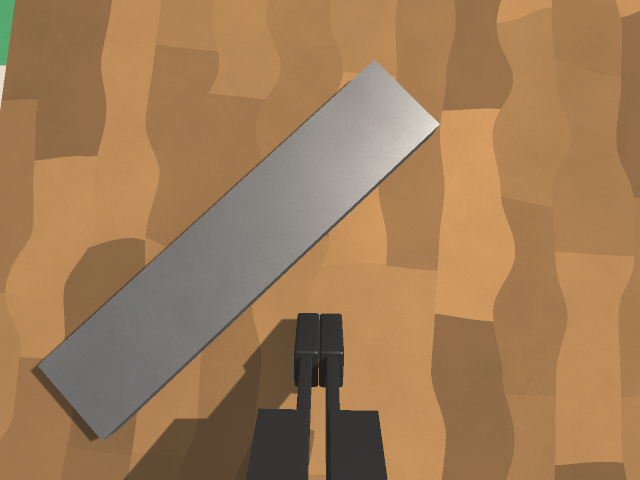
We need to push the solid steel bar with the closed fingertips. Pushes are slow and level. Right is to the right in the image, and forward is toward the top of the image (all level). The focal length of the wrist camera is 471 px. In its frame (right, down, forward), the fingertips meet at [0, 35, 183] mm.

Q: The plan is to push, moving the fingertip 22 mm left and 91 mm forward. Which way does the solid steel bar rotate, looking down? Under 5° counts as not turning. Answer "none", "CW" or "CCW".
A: CCW
